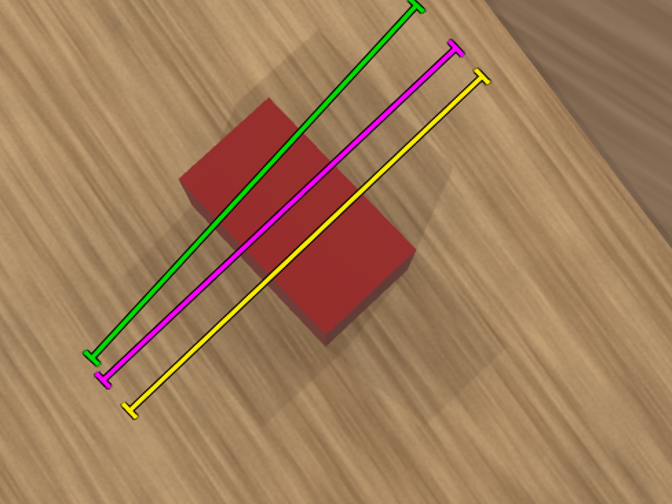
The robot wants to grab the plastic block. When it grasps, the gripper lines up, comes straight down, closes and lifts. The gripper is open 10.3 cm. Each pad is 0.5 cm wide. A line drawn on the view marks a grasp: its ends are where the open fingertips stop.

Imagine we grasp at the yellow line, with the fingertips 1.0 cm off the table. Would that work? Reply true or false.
true
